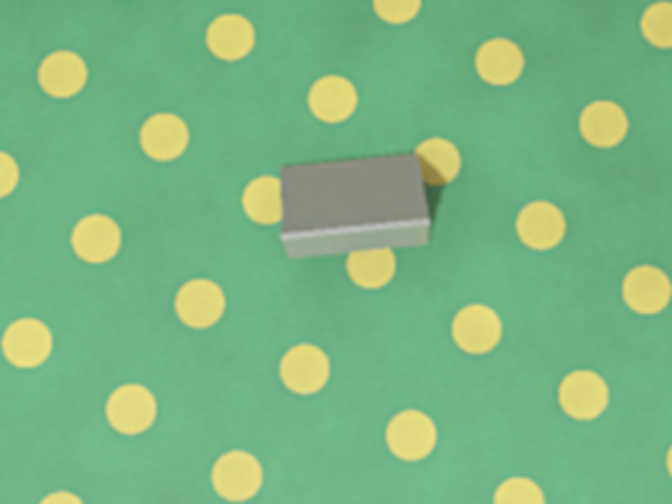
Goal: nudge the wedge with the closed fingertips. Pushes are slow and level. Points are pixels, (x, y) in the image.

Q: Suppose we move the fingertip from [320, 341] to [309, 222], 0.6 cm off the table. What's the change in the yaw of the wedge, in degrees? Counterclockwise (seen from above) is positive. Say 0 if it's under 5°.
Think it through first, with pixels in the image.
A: In the image, it goes mostly up.
The center of mass is at [354, 212]. Projected to the push's height, it's at [354, 217].
The push's line passes left of the center of mass.
Pushing up, left of the center of mass, turns it clockwise.
Answer: -34
